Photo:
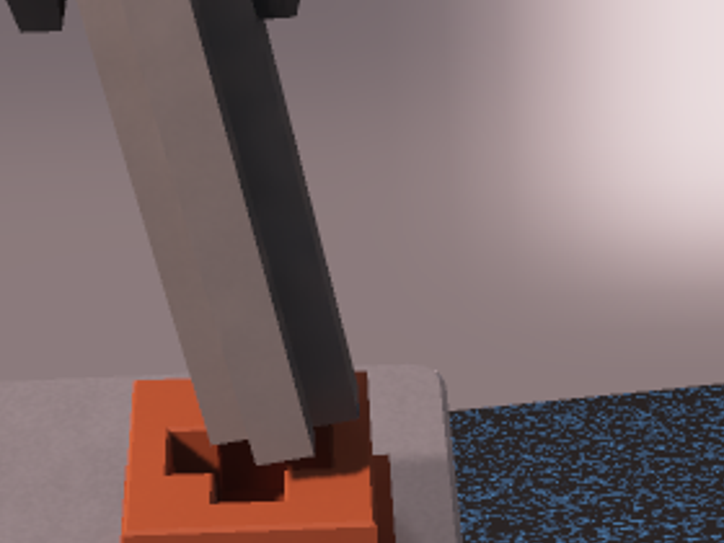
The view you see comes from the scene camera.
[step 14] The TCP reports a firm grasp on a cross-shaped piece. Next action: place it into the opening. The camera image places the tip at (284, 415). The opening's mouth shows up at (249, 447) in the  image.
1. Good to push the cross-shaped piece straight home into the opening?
No. Swing the cross-shaped piece's rear end 10 deg right and 3 deg toward the camera, pivoting on its tip. Move the cross-shaped piece 3.6 mm left. Then push it straight in.
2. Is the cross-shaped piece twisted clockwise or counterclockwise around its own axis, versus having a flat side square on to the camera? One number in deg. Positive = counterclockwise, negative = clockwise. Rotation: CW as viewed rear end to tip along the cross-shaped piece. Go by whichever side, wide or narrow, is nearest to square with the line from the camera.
-9
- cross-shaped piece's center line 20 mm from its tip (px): (237, 243)
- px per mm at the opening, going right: 10.3
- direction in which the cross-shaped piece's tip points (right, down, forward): [0.26, 0.80, 0.54]
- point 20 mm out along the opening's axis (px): (236, 279)
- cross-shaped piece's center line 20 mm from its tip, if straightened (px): (273, 244)
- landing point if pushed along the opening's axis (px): (286, 443)
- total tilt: 10 deg
